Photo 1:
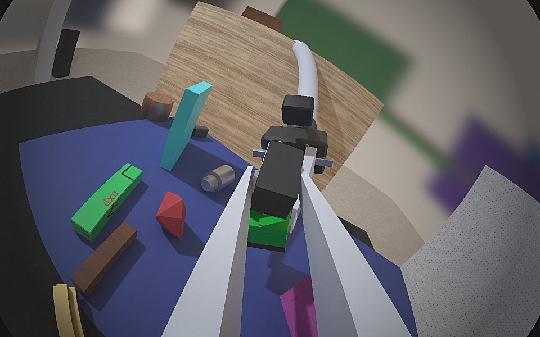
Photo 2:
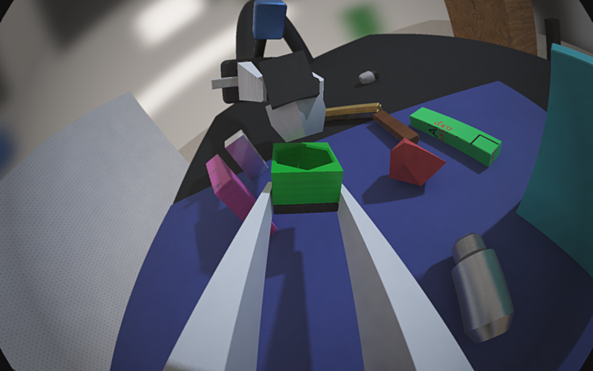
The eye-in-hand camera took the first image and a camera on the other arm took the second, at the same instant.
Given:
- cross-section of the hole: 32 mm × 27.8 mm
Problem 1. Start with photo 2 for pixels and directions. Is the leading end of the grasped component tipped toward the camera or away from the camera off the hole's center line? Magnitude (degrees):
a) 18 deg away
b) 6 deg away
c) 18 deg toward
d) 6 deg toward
c
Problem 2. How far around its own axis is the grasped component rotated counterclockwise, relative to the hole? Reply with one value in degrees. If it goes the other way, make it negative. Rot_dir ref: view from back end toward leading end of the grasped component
2
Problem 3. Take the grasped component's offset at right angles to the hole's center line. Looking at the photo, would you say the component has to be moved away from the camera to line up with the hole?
No
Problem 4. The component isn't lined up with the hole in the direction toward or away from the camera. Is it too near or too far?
Too far
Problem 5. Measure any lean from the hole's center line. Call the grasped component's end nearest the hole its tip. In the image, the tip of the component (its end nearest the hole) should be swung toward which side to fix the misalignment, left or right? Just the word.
left
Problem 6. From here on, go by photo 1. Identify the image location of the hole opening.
[267, 209]
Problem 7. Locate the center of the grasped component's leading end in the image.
[267, 201]
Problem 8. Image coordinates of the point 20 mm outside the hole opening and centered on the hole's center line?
[268, 186]
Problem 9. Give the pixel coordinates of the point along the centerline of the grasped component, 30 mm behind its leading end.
[278, 175]
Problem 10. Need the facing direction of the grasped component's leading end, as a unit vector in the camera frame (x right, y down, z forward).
[-0.23, 0.63, 0.75]
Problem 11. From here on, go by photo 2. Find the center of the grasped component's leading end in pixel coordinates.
[303, 136]
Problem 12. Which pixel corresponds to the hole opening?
[303, 155]
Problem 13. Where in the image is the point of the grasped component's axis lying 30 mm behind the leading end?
[286, 82]
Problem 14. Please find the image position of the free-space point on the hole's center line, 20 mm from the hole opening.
[304, 117]
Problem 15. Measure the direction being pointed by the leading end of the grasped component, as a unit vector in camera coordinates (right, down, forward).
[0.29, 0.93, 0.22]
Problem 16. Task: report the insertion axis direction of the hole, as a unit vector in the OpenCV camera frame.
[0.00, 0.85, 0.53]
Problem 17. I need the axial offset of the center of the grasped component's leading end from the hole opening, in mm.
9 mm
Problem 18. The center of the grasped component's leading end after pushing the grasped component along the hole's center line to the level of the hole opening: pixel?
[303, 152]
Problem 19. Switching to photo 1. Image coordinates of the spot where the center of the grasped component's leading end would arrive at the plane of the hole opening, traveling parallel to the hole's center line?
[267, 211]
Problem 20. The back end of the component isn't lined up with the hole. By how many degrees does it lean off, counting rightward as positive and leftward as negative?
+12°
